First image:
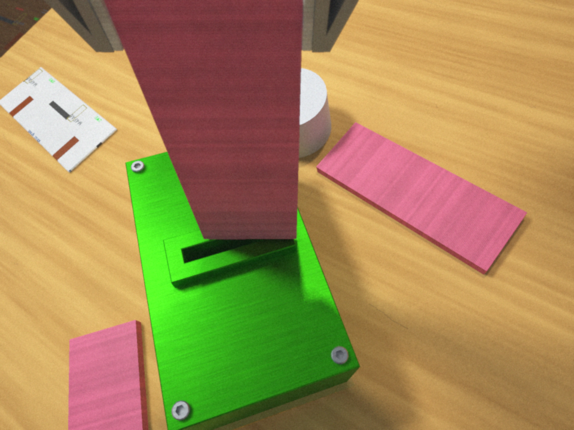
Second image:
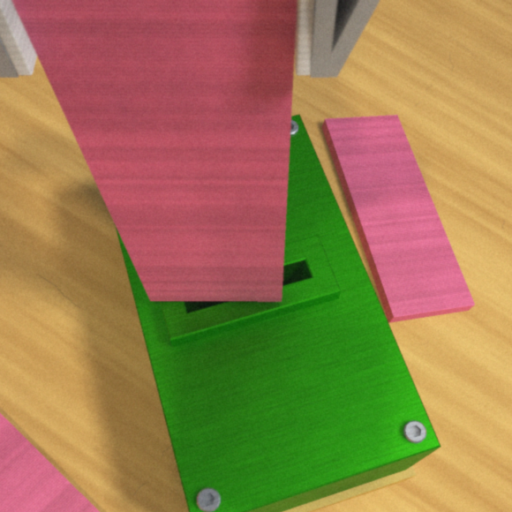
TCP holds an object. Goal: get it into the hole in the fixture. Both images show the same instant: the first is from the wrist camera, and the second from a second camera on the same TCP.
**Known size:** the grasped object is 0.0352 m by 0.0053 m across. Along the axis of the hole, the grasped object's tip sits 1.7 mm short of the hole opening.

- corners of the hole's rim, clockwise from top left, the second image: (181, 293), (305, 258), (312, 276), (187, 312)
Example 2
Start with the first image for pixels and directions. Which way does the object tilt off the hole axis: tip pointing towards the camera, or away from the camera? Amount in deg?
1° towards
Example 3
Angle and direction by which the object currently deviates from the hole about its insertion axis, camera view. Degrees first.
18° clockwise
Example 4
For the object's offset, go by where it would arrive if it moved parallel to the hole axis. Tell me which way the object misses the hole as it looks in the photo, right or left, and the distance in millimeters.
Right, 8.8 millimeters
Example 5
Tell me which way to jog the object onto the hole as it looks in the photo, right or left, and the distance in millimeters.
Left, 8.8 millimeters
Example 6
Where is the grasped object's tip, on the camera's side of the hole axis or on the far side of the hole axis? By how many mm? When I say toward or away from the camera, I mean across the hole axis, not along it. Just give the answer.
0.5 mm to the far side
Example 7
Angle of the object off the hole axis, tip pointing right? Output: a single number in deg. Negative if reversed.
-1
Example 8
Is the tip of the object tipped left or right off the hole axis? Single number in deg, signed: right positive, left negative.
-1
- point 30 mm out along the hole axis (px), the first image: (215, 202)
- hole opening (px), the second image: (247, 285)
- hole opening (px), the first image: (229, 242)
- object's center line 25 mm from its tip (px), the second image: (207, 248)
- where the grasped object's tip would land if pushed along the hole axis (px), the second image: (216, 294)
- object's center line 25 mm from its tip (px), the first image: (244, 198)
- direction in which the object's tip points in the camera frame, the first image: [0.01, 0.50, 0.87]
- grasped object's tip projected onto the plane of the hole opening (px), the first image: (251, 235)
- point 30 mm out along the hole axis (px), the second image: (244, 228)
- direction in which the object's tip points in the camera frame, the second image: [-0.01, 0.37, 0.93]
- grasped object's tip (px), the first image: (250, 233)
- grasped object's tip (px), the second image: (216, 292)
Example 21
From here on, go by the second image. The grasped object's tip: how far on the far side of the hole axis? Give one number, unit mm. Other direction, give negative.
-2.0
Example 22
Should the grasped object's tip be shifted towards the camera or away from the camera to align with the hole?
away
